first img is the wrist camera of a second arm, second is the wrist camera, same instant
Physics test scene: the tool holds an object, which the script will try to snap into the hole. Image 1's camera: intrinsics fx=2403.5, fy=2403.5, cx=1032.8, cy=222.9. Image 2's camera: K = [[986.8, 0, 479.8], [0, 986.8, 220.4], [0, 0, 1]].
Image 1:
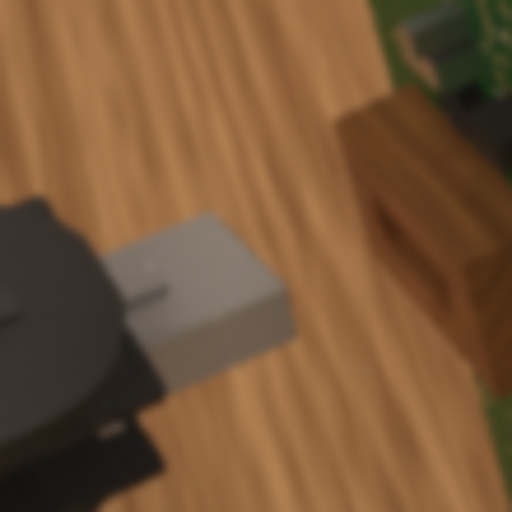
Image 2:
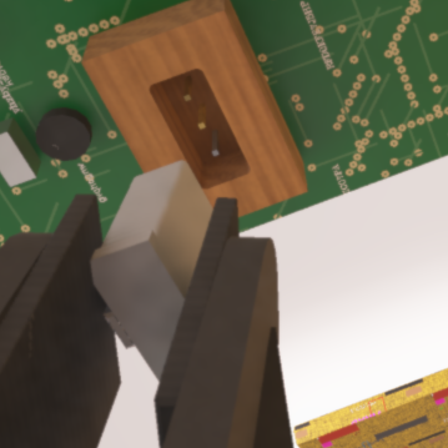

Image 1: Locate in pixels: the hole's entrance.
(414, 259)
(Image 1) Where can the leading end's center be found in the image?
(254, 274)
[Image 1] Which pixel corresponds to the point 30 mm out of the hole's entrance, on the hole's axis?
(121, 404)
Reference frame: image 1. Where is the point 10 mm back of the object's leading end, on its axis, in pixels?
(155, 315)
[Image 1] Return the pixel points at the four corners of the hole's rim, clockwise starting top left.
(369, 190), (445, 277), (459, 329), (385, 242)
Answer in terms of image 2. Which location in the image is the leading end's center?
(190, 222)
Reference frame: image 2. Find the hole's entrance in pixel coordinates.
(201, 130)
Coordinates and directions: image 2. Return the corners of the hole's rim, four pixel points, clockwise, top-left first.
(146, 86), (200, 66), (252, 172), (202, 190)
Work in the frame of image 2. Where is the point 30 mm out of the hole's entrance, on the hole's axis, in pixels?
(196, 256)
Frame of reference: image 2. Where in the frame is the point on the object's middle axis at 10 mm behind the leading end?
(175, 267)
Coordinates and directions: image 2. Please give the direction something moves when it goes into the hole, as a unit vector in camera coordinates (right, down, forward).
[-0.22, -0.50, 0.84]
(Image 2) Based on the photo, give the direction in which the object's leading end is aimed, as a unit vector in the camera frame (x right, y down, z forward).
[-0.08, -0.49, 0.87]
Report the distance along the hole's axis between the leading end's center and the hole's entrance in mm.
13.8 mm
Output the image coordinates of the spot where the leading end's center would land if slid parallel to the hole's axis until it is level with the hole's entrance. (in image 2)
(193, 169)
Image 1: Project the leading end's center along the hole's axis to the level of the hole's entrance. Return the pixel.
(385, 210)
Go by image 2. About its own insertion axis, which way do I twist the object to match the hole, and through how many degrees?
Clockwise, through 2 degrees.
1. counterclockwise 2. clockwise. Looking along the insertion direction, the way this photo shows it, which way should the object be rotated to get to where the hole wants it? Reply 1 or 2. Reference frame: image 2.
2
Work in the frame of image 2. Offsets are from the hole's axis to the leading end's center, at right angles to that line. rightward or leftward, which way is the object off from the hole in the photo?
leftward
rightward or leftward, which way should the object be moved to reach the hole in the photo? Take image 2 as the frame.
rightward
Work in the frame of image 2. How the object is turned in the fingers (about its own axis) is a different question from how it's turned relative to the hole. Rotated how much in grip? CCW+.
+23°
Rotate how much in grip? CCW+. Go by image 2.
-23°
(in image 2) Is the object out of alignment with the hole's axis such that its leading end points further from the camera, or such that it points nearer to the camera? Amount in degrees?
0°
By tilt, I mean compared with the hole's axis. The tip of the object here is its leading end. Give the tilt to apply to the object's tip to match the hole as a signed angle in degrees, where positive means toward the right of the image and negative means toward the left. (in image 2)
-8°
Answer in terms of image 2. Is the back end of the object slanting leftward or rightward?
It slants leftward.
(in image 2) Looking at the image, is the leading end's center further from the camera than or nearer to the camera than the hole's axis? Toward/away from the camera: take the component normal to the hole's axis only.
Further
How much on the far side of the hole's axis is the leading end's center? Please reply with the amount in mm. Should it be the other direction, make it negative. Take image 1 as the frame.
1.3
